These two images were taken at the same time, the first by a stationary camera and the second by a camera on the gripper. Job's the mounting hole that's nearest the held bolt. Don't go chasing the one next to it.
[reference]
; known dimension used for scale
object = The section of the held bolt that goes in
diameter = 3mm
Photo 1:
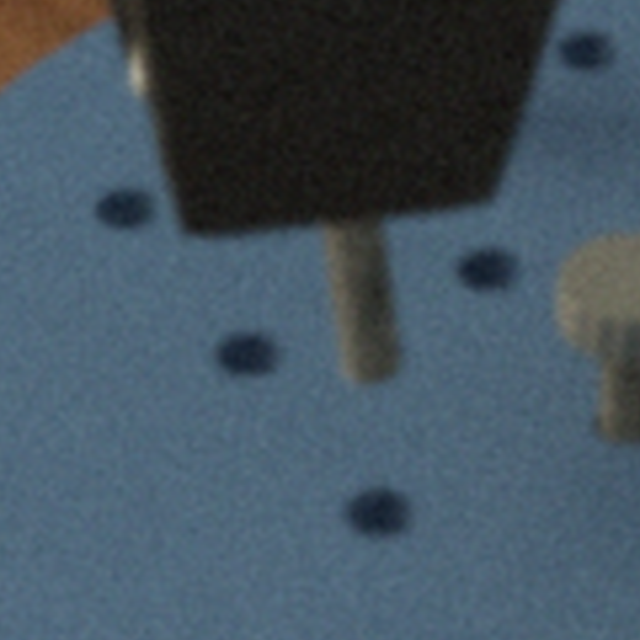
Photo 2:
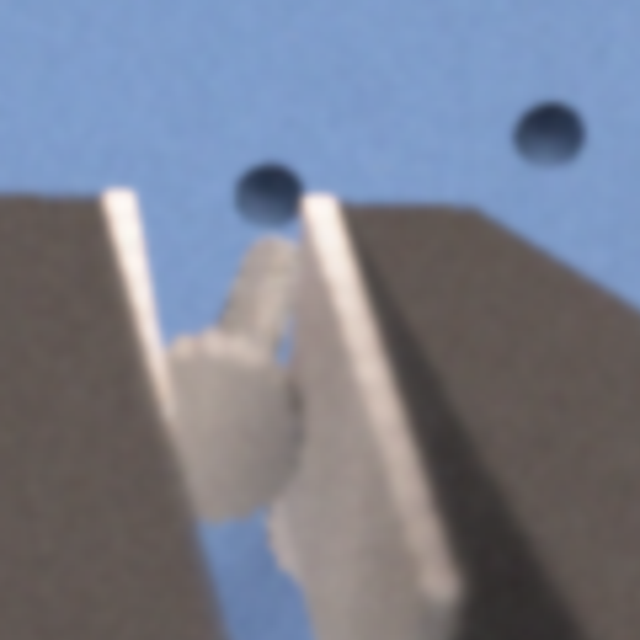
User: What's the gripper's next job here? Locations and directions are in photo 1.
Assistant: Swing the held bolt's rear end 4° right and 11° away from the camera, pivoting on its tip. Then guide it straight in.
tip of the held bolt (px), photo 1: (372, 364)
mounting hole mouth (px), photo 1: (381, 512)
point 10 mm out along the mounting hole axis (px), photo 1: (378, 356)
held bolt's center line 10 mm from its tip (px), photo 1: (353, 227)
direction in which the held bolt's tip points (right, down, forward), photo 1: [0.17, 0.63, 0.76]
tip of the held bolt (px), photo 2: (274, 266)
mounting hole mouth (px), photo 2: (269, 196)
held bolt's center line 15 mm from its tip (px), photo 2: (237, 363)
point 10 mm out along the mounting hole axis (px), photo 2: (281, 275)
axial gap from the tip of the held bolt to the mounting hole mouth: 0.0098 m
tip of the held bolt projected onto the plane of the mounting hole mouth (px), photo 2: (263, 189)
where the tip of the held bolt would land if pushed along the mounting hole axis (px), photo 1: (375, 518)
